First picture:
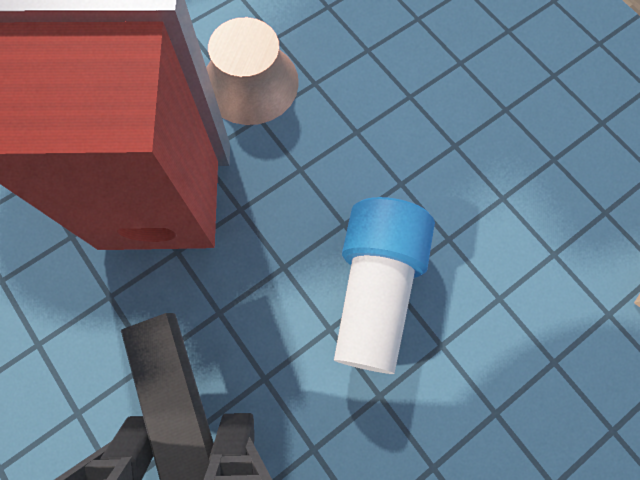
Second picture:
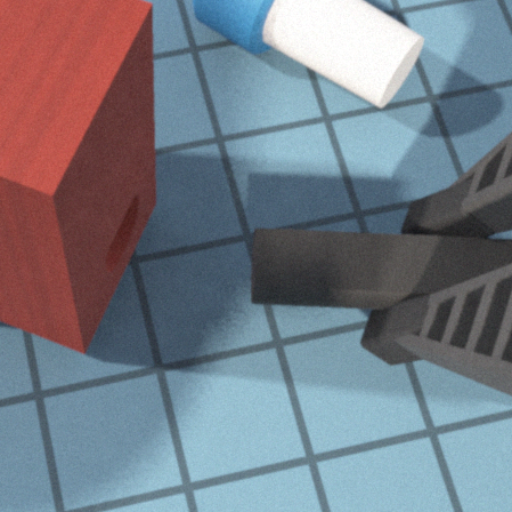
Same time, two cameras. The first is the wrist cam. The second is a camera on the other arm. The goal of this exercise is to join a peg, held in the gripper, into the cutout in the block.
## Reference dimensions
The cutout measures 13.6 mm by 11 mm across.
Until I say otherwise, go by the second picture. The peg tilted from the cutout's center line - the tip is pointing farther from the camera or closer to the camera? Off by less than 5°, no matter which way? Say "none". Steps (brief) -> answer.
If it were straight, the peg would be seen about 85° from end-on
It's seen about 93° from end-on
Its back end leans 93 - 85 = 8° farther from the camera, so its tip points closer to the camera
Answer: closer
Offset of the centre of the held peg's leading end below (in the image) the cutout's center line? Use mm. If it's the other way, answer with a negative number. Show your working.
Tip at (253, 266), cutout at (122, 233)
Gap along the axis ≈ 21.9 mm
Pushed straight in, it lands at (128, 219)
Its miss has a component of 15.4 px up in the image
Scale that way ≈ 6.13 px/mm
Offset = 15.4 / 6.13 = 2.5 mm
Answer: -2.5
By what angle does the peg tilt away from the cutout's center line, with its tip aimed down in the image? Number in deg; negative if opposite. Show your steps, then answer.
Tip at (253, 266)
30 mm back along its center line: (440, 274)
If it were straight, that would be at (432, 332)
The difference has a component of 58.6 px up in the image
At about 6.33 px/mm, that's 58.6 / 6.33 = 9.3 mm
Its back end leans asin(9.3 / 30) = 18° that way, so its tip points down in the image
Answer: 18
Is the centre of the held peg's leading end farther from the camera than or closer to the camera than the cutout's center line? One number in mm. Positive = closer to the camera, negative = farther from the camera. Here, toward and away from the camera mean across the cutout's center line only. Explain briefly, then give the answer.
The second picture: tip at (253, 266), cutout at (122, 233)
The first picture: tip at (148, 323), cutout at (147, 233)
Let g be the gap along the axis, d the offset away from the second picture's camera, and s the offset downward in the second picture
s ≈ -2.5 mm
In the second picture it looks 21.4 mm out along the axis: 0.98 g + 0.21 d = 21.4
In the first picture it looks 1.9 mm across the axis (right is positive): 0.68 d - 0.73 s = 1.9
Solving: g = 21.8 mm, d = 0.1 mm
Answer: -0.1
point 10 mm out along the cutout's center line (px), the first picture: (144, 273)
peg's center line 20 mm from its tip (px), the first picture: (173, 409)
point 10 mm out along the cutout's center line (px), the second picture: (179, 254)
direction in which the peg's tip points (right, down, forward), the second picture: [-1.00, -0.04, 0.02]
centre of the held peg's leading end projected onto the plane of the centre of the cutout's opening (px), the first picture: (155, 232)
